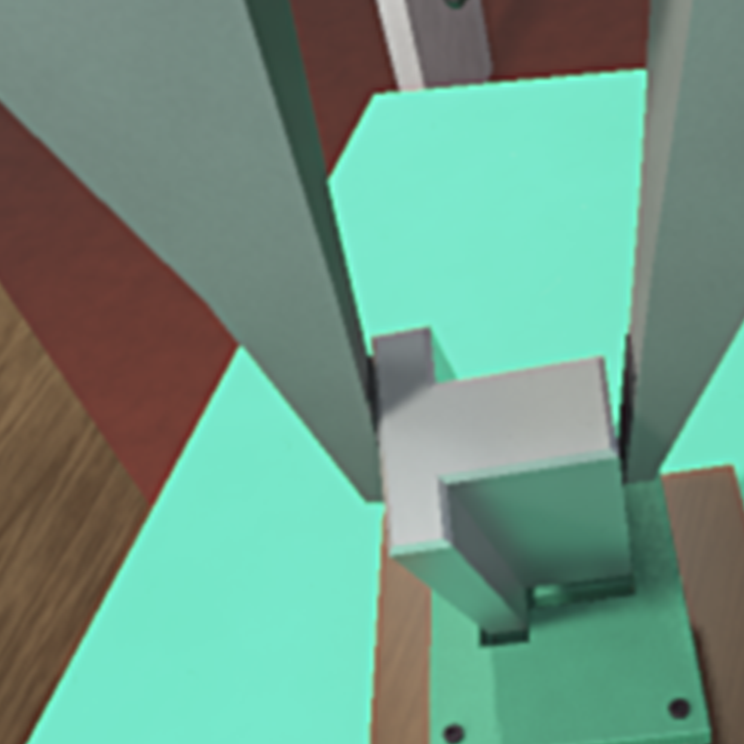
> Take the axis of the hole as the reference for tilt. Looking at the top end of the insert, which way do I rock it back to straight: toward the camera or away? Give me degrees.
Away from the camera, 27°
